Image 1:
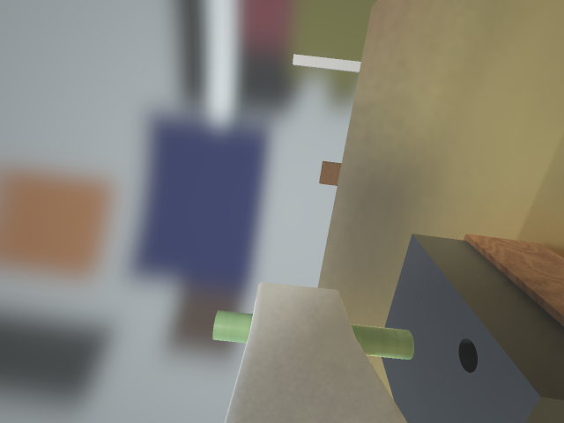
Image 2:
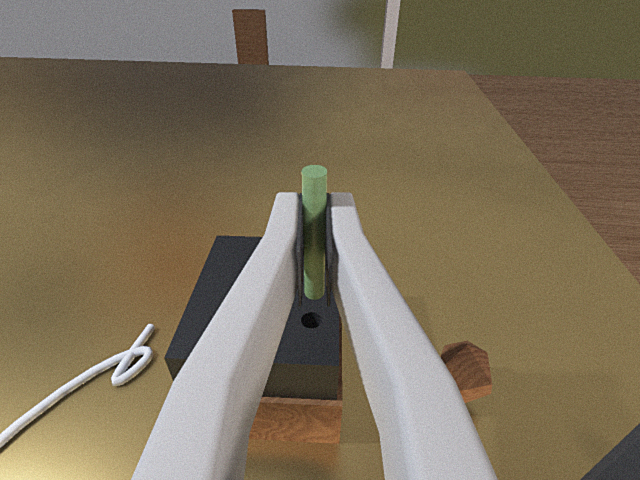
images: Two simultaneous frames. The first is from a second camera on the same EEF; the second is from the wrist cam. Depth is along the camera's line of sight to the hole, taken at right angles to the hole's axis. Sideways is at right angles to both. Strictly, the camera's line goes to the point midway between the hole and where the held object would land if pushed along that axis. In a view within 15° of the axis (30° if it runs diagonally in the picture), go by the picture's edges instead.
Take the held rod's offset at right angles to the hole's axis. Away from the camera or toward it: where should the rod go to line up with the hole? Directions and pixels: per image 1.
Away from it

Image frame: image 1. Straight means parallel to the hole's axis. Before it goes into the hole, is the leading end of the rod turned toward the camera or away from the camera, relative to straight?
away

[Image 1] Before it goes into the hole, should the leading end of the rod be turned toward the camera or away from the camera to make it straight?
toward

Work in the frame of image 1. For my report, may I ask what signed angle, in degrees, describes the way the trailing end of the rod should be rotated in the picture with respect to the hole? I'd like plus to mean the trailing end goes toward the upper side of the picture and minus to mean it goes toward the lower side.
+2°

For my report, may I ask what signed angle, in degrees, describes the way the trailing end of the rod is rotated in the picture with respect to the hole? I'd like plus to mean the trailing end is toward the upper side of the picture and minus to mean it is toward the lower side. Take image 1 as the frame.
-2°
